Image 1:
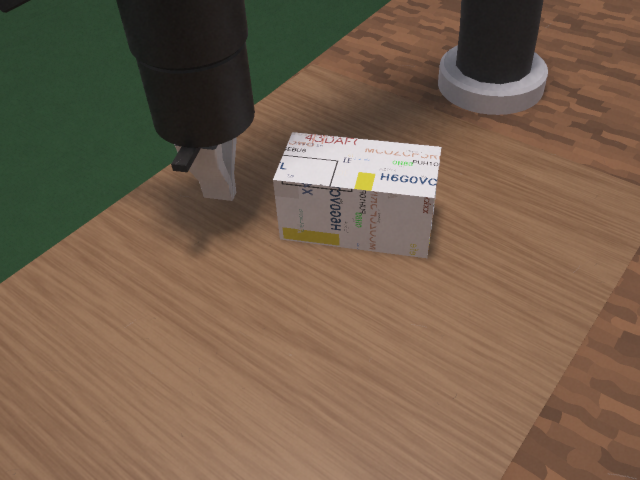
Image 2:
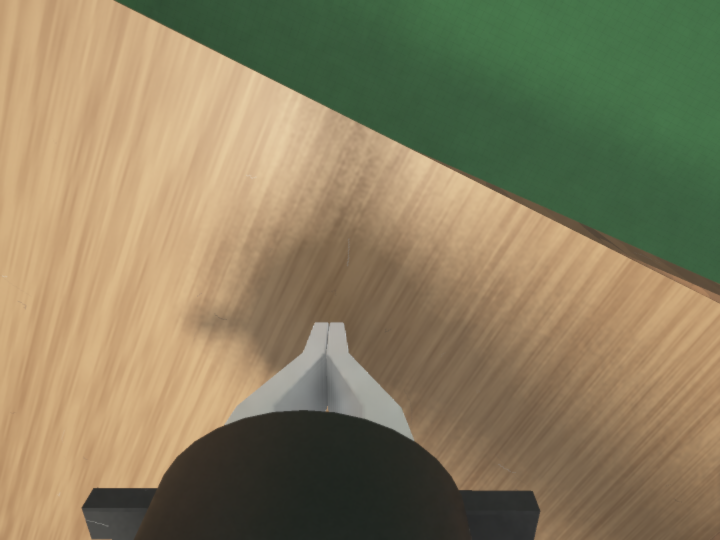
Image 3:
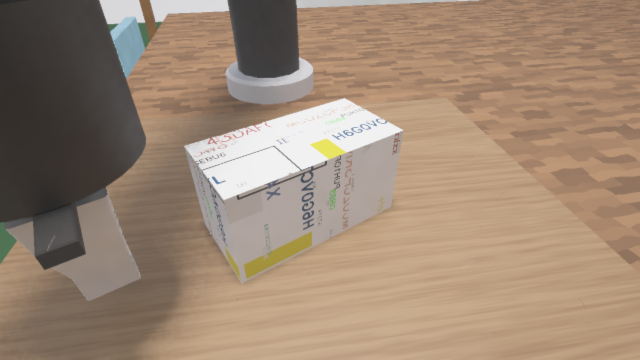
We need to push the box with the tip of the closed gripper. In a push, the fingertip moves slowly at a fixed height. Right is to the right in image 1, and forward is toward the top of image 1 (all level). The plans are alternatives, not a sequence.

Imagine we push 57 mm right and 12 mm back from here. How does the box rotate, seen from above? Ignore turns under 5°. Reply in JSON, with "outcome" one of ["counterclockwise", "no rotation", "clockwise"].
{"outcome": "no rotation"}

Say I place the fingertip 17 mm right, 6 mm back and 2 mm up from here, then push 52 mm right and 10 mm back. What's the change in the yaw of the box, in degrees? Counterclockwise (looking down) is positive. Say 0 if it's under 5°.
0

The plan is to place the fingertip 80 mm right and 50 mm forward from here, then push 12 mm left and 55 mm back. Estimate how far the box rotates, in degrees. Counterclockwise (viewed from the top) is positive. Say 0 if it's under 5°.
30
